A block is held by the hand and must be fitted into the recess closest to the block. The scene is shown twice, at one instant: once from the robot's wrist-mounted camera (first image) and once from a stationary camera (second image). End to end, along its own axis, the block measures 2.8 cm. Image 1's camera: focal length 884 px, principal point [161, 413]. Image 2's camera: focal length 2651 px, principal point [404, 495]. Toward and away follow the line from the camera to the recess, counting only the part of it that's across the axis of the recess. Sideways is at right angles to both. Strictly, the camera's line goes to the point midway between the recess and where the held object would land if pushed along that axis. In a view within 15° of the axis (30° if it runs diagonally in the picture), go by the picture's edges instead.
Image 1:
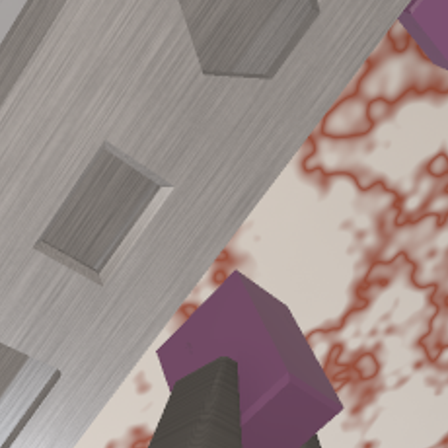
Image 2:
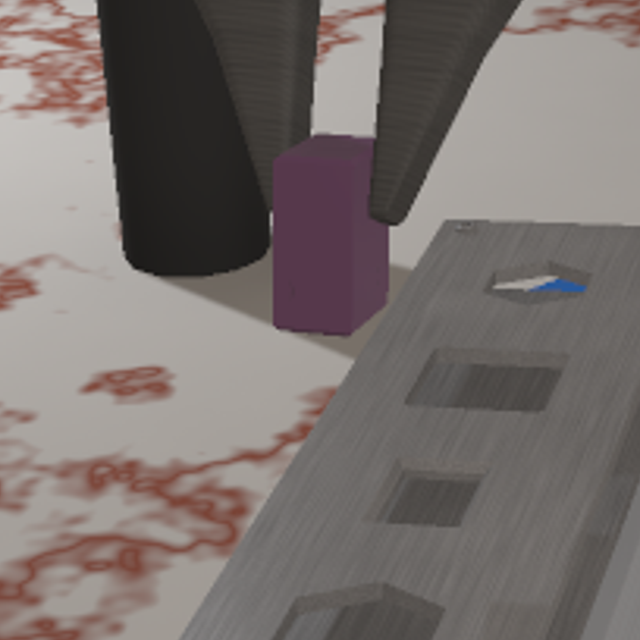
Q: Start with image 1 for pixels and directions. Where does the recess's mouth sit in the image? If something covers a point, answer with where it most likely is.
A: [104, 217]
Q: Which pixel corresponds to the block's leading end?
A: [220, 325]
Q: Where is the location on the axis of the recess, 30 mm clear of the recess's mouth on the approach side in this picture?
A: [159, 291]
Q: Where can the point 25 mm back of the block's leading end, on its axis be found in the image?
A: [264, 424]
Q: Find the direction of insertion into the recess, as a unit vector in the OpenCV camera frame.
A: [-0.34, -0.56, 0.76]
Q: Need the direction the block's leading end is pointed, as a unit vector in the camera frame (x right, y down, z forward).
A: [-0.22, -0.66, 0.72]
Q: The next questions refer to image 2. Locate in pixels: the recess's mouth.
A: [429, 491]
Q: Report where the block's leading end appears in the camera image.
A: [331, 319]
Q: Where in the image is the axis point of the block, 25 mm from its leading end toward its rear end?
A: [332, 163]
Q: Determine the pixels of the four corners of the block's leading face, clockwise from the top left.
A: [280, 330], [315, 303], [381, 309], [348, 337]
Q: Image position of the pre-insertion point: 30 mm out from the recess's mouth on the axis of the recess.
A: [418, 320]
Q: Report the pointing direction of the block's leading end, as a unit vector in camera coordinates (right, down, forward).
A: [-0.02, 0.95, 0.33]
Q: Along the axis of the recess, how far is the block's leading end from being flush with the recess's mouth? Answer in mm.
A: 29.5 mm
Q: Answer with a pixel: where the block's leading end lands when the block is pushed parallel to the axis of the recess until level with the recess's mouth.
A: [344, 486]
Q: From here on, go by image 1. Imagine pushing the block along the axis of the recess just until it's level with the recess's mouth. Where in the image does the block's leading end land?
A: [160, 251]
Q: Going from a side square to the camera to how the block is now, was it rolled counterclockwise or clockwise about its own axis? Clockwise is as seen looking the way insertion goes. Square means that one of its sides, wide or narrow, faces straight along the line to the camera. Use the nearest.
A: Counterclockwise
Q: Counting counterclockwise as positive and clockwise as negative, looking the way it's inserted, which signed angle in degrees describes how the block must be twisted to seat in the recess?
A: 2°
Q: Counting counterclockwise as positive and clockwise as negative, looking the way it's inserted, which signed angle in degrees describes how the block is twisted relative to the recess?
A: -2°
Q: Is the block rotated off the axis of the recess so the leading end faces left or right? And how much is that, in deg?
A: Right, 9°
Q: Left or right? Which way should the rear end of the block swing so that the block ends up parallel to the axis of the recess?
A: Right
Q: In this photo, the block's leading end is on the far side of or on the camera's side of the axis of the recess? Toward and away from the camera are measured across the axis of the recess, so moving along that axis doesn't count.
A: Far side
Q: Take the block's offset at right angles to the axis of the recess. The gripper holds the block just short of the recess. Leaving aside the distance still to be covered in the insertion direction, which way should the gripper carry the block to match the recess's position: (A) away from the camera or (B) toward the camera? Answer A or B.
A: B
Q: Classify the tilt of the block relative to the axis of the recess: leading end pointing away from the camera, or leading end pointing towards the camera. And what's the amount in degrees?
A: Towards, 1°
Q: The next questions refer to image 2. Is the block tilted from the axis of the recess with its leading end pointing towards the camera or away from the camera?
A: Towards
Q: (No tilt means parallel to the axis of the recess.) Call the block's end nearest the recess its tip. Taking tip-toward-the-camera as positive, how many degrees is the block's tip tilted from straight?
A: 8 degrees
